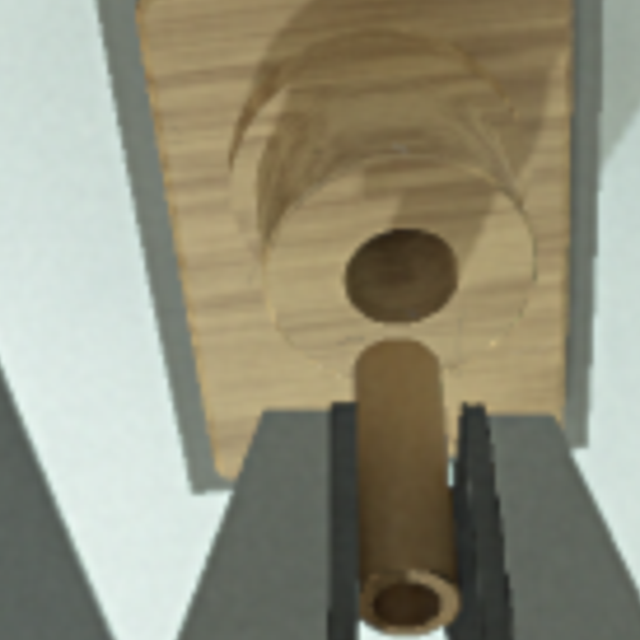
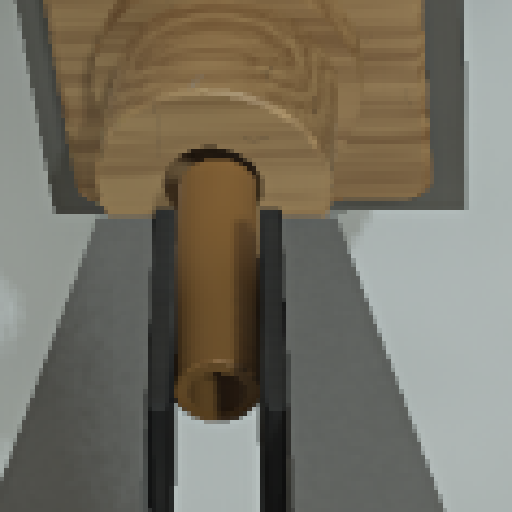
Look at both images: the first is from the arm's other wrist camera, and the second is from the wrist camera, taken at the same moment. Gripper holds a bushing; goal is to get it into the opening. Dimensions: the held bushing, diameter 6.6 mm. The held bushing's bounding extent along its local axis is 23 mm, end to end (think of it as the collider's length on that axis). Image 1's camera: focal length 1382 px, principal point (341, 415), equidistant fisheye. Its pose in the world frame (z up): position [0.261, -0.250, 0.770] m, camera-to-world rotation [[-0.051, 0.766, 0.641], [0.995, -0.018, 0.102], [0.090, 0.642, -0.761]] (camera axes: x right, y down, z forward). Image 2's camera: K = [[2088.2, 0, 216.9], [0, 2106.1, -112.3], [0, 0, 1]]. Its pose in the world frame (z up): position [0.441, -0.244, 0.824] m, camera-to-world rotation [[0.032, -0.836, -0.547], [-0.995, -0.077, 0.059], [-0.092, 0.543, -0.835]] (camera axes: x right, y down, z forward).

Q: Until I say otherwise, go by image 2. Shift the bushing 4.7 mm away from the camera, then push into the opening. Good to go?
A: No. Tilt the bushing's back end 5.2° left, pivoting on its leading end. Then make that move, and guide it straight in.
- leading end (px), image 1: (396, 373)
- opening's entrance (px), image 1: (402, 277)
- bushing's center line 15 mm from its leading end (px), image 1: (403, 515)
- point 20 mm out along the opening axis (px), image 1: (441, 454)
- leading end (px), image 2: (217, 189)
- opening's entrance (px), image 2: (213, 186)
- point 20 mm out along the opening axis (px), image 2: (189, 353)
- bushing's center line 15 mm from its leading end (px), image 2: (217, 317)
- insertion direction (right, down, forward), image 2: [0.09, -0.54, 0.83]
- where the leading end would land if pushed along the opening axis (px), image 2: (223, 145)
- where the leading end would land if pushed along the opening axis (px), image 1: (388, 327)
